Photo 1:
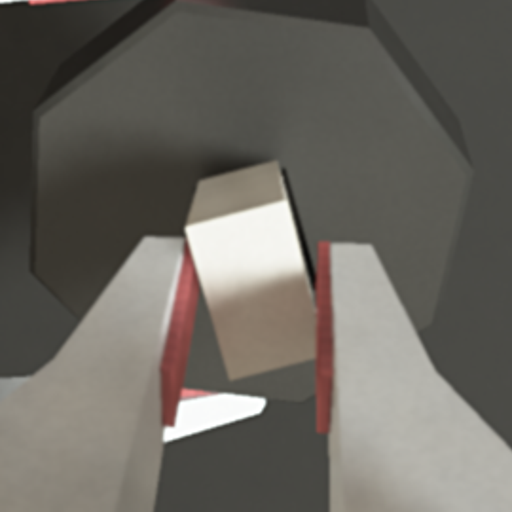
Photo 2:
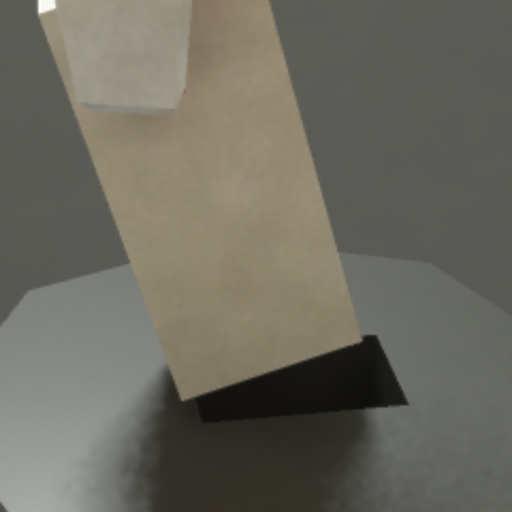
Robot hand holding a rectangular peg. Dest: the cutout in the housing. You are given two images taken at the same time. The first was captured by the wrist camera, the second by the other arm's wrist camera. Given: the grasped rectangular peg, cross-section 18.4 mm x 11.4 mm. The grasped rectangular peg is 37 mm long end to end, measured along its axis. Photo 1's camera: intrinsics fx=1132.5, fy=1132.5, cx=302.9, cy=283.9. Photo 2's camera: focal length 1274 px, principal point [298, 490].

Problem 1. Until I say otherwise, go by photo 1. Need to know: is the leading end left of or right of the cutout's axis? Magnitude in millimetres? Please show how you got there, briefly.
Leading end at [254, 232], cutout at [258, 239]
Gap along the axis ≈ 3.5 mm
Pushed straight in, it lands at [255, 221]
Its miss has a component of 4.2 px left
Scale that way ≈ 6.79 px/mm
Offset = 4.2 / 6.79 = 0.6 mm
Answer: Left, 0.6 mm

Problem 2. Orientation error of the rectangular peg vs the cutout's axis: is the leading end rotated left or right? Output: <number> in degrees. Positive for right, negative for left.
-1

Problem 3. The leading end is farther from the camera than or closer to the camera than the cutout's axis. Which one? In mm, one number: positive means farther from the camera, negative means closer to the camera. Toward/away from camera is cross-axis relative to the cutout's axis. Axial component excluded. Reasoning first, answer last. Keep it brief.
Photo 1: leading end at [254, 232], cutout at [258, 239]
Photo 2: leading end at [263, 347], cutout at [293, 376]
Let g be the gap along the axis, d the offset away from photo 1's camera, and s the offset to the right in photo 1
s ≈ -0.6 mm
In photo 1 it looks -1.1 mm out along the axis: 0.47 g + 0.88 d = -1.1
In photo 2 it looks 2.9 mm out along the axis: 0.84 g - 0.08 d + 0.53 s = 2.9
Solving: g = 3.5 mm, d = -3.1 mm
Answer: -3.1

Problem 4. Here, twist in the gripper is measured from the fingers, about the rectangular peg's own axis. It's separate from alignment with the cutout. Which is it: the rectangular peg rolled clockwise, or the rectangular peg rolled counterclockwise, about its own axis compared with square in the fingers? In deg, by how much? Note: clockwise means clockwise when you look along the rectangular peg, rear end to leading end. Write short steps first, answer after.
Across its leading end, its midline runs from [216, 242] to [293, 222]
Square in the fingers, that would run from [215, 231] to [294, 233]
So it's rolled about 16° counterclockwise
Answer: Counterclockwise, 16°

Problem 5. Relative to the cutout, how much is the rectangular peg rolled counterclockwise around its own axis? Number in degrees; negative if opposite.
0

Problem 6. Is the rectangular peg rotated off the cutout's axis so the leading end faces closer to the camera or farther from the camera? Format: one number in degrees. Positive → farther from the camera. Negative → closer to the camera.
+17

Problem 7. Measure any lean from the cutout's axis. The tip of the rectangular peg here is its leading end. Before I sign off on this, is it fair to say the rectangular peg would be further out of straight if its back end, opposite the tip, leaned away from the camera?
No
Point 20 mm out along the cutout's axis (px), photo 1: [252, 310]
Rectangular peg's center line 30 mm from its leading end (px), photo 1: [256, 278]
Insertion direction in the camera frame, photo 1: [0.01, -0.50, 0.86]
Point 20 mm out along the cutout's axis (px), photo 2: [298, 193]
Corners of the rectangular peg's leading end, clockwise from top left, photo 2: [171, 352], [338, 297], [362, 341], [181, 400]
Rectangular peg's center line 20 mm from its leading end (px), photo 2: [202, 158]
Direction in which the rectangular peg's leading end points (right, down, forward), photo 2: [0.26, 0.81, 0.53]
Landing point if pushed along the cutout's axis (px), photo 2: [263, 376]

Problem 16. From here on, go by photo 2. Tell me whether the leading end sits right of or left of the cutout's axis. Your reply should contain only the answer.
Left

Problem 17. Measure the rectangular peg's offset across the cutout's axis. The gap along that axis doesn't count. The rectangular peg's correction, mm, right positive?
3.1 mm
